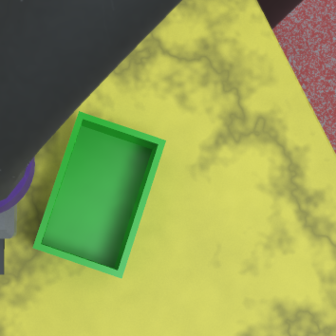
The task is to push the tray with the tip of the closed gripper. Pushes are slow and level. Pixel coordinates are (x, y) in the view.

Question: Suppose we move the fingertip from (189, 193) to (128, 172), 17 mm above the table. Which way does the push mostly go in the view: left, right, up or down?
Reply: left

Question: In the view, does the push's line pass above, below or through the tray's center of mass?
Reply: Above it

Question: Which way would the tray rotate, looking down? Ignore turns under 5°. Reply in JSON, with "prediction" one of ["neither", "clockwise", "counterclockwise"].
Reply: {"prediction": "counterclockwise"}
